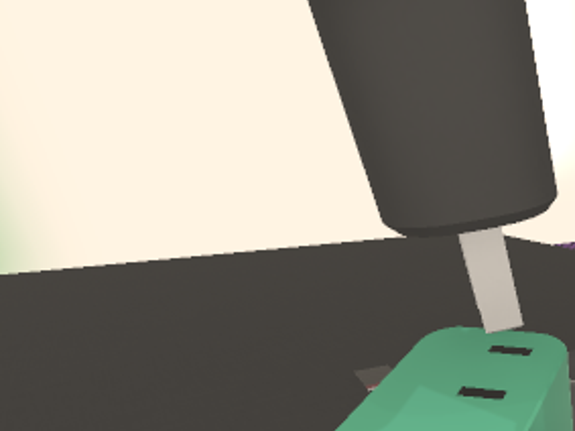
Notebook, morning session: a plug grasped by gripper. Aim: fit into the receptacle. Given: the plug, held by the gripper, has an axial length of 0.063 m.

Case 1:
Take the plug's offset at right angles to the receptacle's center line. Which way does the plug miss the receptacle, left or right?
right

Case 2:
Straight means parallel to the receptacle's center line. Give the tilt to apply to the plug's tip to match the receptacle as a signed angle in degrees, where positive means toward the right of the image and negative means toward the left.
-5°

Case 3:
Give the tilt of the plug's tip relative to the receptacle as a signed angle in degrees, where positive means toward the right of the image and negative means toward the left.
+5°

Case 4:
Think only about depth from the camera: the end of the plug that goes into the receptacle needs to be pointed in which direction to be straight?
Away from the camera

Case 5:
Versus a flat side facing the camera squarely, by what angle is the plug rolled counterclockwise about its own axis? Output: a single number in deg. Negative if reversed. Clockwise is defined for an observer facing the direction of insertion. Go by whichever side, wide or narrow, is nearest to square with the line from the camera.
3

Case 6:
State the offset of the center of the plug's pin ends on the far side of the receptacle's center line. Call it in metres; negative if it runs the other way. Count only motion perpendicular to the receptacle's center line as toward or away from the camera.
0.0160

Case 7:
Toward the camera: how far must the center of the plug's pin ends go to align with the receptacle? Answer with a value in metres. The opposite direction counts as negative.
0.0160

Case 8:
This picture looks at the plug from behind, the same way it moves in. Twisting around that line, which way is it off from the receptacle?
Counterclockwise.

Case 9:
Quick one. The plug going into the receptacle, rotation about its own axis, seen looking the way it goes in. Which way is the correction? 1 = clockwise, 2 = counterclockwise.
1

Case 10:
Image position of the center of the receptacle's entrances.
(497, 370)

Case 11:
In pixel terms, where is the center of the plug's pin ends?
(499, 317)

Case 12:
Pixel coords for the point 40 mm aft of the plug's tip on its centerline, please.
(432, 46)

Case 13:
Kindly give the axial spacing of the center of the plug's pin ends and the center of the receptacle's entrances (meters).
0.0011 m

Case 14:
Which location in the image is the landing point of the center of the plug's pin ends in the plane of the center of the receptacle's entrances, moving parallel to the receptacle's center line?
(500, 323)

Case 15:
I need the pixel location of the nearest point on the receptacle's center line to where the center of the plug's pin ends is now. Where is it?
(495, 364)

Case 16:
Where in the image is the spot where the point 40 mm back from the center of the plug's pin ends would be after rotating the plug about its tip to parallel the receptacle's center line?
(457, 45)
